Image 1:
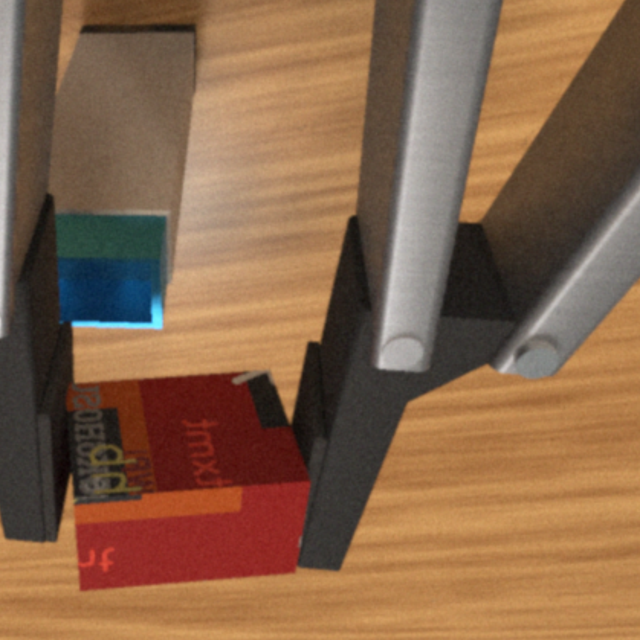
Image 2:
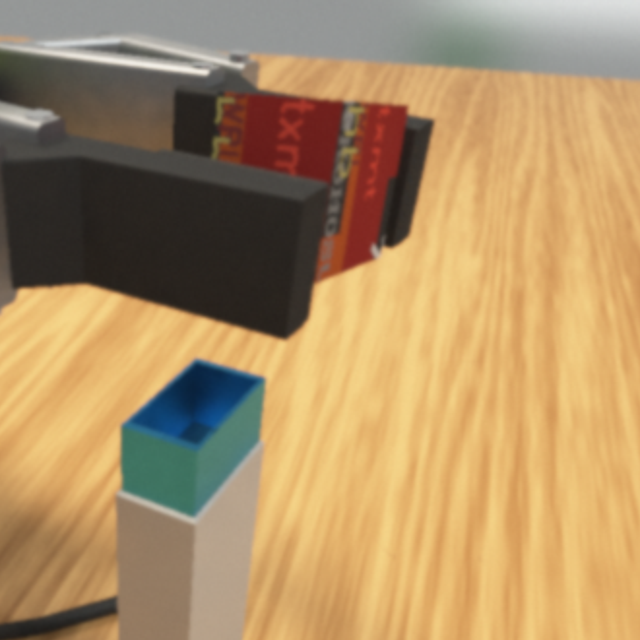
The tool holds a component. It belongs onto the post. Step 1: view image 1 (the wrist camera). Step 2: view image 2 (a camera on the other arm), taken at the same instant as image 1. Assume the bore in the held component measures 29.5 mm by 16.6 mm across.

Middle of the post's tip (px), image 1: (82, 292)
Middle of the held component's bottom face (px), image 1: (167, 421)
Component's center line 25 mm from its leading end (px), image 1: (190, 536)
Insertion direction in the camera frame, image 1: [0.11, -0.67, 0.74]
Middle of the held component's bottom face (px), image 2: (296, 261)
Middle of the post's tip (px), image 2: (196, 400)
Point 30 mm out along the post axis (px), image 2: (205, 236)
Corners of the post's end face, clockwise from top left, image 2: (120, 425), (196, 357), (266, 377), (197, 451)
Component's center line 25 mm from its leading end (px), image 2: (319, 101)
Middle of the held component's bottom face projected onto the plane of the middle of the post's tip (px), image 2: (282, 374)
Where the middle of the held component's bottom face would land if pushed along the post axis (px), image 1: (175, 337)

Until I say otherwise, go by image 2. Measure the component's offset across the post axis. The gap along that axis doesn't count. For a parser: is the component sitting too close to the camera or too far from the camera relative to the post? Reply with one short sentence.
It is too far from the camera.

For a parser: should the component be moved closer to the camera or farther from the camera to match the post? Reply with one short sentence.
It should be moved closer to the camera.

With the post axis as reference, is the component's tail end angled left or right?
Right

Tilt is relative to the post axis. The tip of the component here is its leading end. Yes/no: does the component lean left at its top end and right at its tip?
no

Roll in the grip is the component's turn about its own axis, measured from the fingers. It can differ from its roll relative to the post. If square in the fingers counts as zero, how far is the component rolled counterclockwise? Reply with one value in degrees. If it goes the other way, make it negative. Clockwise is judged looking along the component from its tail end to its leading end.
2

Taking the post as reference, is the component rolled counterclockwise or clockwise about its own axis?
Clockwise

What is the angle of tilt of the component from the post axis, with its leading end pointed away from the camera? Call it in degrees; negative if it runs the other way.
-12

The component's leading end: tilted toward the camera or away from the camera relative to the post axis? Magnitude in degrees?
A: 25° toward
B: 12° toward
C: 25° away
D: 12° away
B

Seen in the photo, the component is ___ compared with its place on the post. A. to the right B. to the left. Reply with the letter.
A

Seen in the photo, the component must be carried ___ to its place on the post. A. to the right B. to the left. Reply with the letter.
B

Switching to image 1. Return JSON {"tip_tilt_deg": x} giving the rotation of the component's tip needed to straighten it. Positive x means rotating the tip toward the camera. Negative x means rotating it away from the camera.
{"tip_tilt_deg": 5}

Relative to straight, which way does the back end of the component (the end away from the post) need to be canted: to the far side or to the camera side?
Far side
